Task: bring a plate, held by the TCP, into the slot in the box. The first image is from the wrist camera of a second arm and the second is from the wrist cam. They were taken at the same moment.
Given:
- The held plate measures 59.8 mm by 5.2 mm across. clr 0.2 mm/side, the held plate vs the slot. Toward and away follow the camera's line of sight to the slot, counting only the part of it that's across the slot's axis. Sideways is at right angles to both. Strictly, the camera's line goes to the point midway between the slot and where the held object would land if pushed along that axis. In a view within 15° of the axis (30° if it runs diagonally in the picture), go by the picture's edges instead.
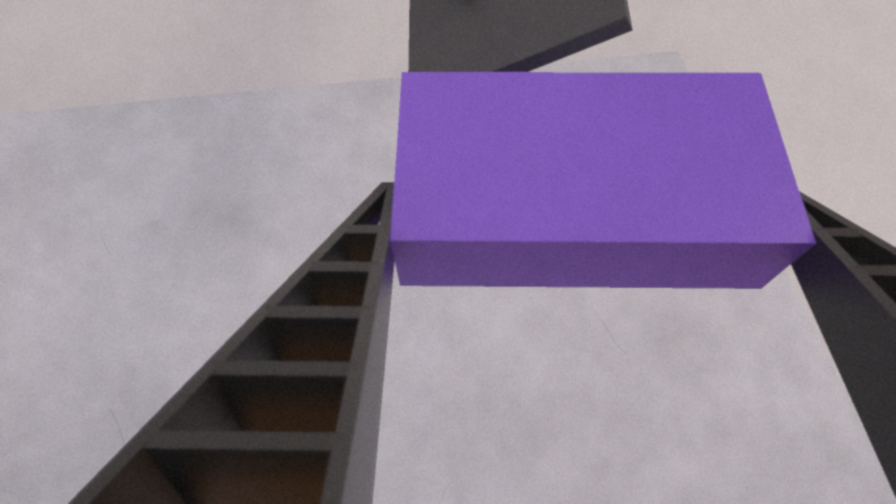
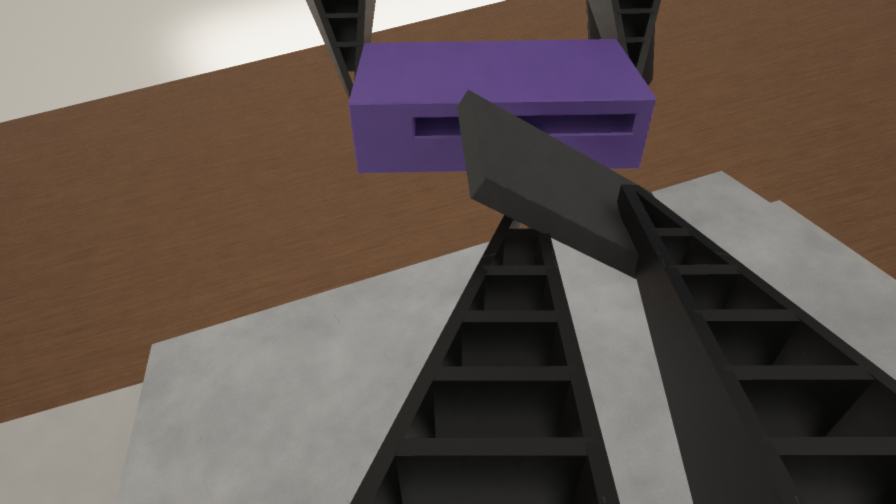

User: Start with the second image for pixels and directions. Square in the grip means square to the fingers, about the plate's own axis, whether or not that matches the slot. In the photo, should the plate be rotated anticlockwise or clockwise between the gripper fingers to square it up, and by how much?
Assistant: It should be rotated 31° anticlockwise between the fingers.
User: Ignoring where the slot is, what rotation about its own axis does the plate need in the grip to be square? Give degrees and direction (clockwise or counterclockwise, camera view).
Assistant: 31° counterclockwise
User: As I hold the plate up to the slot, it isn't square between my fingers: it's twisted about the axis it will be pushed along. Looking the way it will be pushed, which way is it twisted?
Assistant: Clockwise
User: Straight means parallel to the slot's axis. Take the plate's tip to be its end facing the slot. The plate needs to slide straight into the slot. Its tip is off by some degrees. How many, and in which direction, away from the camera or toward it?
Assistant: 4 degrees, away from the camera.
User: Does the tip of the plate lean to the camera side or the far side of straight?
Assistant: It leans to the far side, by 4°.
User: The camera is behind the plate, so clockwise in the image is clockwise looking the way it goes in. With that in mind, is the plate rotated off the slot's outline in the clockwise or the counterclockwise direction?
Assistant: It's rotated off in the clockwise direction.
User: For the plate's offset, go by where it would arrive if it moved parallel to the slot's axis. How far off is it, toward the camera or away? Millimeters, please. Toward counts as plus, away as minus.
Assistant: -5.2 mm
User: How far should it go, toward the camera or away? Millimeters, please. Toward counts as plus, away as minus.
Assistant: +5.2 mm
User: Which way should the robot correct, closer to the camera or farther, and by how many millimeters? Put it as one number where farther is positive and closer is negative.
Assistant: -5.2 mm
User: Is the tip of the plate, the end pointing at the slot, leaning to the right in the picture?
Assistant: No
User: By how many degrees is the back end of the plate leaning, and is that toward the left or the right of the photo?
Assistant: 3°, toward the right.
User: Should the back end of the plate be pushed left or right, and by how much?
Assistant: Left, 3°
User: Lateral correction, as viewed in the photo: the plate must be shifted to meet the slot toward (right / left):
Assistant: Left
